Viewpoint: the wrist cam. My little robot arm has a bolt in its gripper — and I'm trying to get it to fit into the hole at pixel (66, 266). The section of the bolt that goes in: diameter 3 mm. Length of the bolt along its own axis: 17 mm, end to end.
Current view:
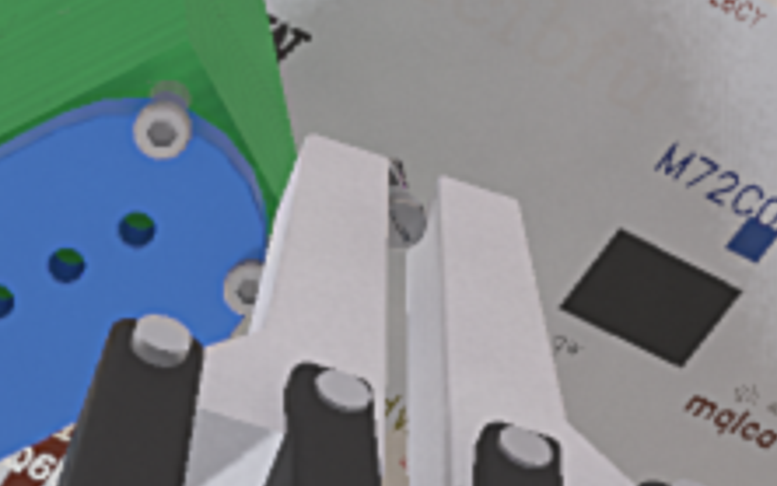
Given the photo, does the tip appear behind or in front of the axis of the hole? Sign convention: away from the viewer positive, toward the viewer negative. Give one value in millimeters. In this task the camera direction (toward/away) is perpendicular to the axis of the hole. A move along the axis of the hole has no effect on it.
-15

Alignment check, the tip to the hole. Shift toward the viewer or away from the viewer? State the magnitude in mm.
away, 15 mm

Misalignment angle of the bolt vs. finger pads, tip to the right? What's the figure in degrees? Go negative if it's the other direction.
0
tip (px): (391, 169)
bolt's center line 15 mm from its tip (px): (398, 219)
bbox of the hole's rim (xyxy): [48, 248, 84, 283]
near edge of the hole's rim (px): (67, 248)
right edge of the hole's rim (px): (84, 267)
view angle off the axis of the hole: 24°
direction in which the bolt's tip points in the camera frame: [-0.05, -0.17, 0.98]
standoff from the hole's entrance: 1 mm
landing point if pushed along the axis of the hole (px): (390, 165)
